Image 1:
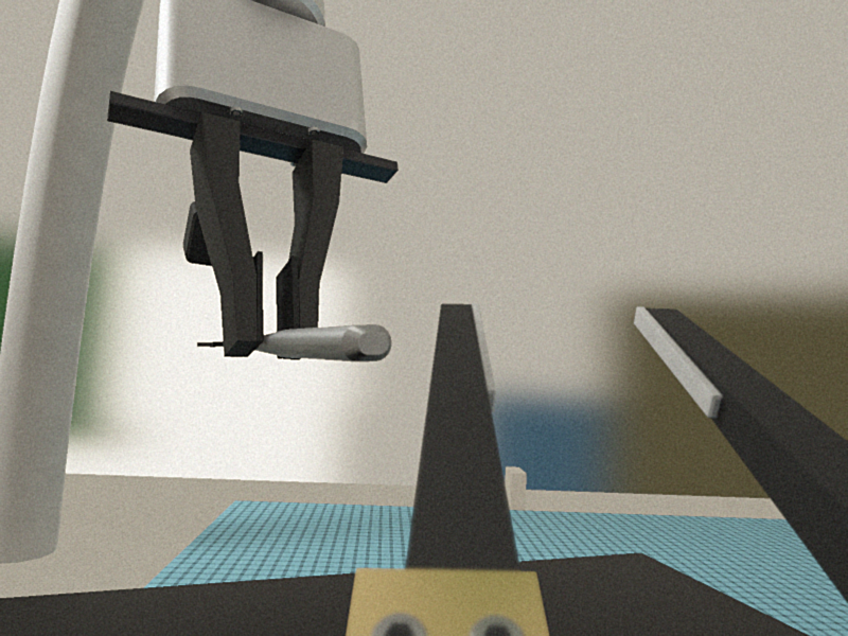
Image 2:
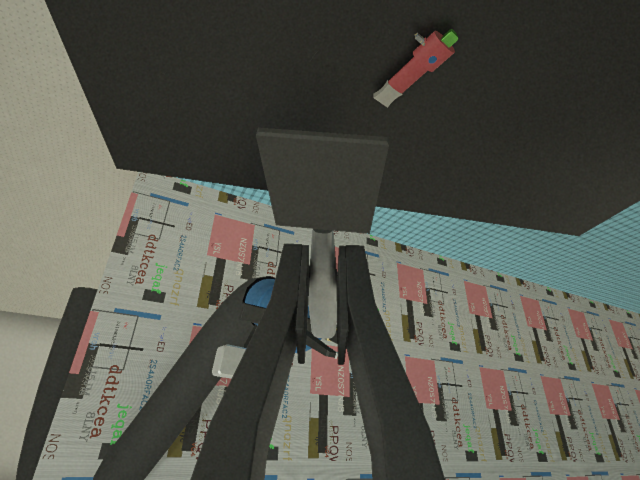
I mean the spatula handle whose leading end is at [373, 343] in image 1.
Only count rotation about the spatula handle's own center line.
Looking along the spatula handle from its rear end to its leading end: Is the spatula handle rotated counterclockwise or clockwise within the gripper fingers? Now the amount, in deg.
clockwise, 4.9°
